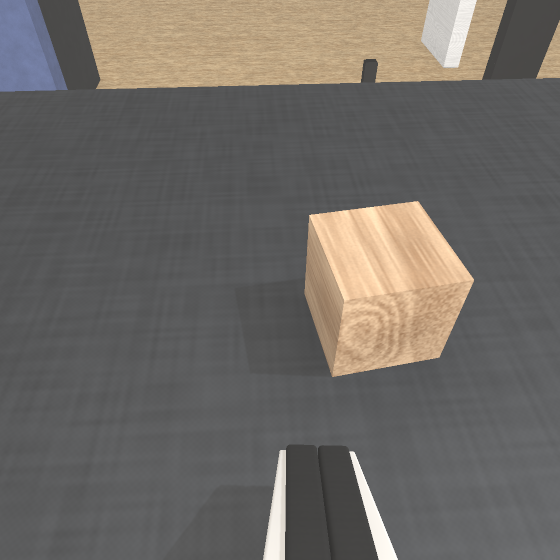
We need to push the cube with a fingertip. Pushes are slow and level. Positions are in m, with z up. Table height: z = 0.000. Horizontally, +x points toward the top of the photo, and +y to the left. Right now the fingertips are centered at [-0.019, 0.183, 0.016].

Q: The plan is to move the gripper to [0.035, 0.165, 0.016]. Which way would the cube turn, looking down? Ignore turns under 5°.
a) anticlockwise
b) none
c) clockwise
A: c
